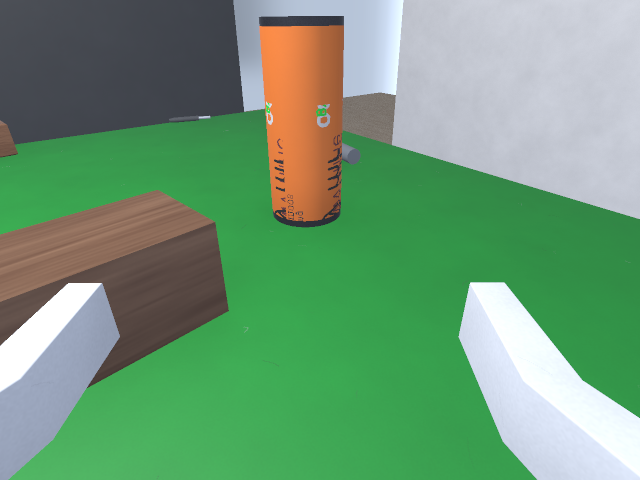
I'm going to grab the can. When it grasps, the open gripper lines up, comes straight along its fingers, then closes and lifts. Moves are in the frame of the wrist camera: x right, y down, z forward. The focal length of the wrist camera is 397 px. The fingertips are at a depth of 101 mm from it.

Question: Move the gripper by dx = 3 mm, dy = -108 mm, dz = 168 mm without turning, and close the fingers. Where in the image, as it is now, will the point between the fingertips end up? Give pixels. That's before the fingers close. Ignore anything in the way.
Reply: (311, 106)

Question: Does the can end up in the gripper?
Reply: Yes

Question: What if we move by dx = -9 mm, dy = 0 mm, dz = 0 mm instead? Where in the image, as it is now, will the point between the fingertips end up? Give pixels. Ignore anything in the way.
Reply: (251, 311)

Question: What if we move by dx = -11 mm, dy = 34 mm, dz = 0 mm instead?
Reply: (242, 446)
